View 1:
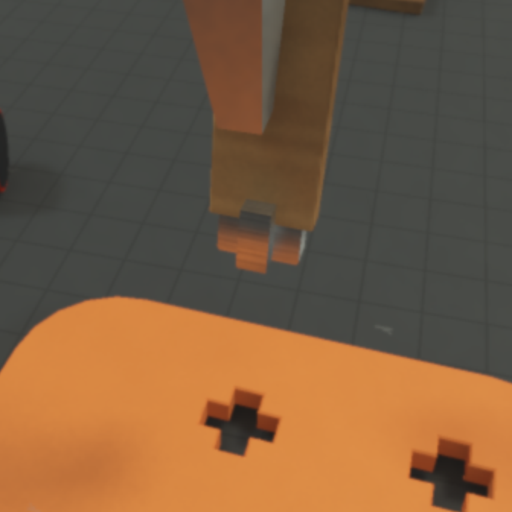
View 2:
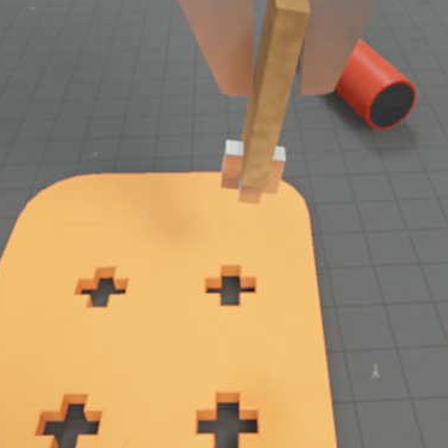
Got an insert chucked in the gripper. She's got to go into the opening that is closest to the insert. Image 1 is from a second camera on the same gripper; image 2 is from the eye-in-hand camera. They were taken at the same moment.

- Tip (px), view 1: (260, 249)
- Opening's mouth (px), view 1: (239, 420)
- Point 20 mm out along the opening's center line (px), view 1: (242, 331)
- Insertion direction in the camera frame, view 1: [0.00, 0.79, 0.61]
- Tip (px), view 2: (248, 184)
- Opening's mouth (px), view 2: (230, 284)
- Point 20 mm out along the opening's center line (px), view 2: (227, 223)
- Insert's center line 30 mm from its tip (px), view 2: (277, 49)
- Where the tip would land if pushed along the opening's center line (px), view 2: (250, 287)
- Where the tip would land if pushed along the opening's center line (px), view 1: (253, 398)
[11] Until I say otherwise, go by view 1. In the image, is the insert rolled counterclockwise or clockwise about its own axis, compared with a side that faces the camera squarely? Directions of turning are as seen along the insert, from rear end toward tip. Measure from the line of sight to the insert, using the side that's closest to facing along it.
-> Clockwise
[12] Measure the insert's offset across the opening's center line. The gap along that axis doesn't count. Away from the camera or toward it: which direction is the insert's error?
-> Away from the camera.
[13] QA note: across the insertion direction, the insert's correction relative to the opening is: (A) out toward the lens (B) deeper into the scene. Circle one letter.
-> A
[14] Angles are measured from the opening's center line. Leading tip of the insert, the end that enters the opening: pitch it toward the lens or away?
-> Away
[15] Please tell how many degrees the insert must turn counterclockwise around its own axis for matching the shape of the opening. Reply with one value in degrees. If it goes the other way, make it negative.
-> 0
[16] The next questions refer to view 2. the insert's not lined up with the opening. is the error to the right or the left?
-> to the right
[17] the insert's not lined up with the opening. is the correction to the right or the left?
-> to the left
